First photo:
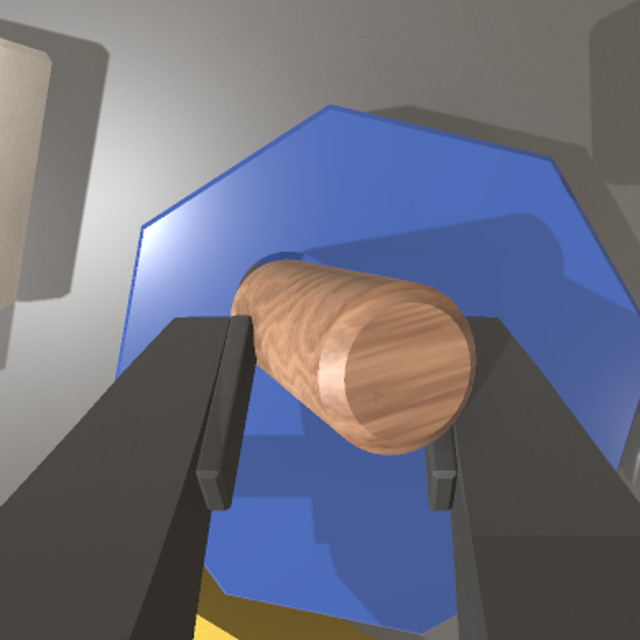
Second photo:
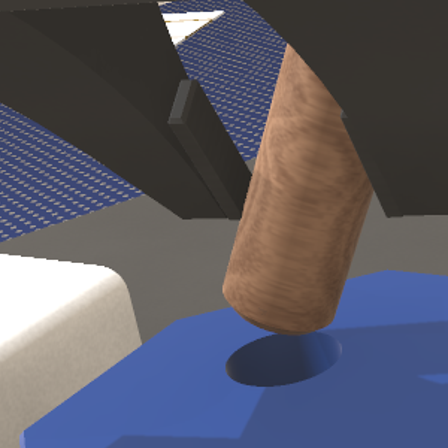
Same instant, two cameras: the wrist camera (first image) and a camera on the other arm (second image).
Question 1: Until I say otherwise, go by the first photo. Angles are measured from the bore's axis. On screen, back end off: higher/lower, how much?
Higher, 5°
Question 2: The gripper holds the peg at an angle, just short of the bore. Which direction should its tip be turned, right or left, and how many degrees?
Right, 24 degrees
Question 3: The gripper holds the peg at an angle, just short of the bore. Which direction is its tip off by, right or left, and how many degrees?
Left, 24 degrees
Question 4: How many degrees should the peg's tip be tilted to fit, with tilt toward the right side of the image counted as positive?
24°
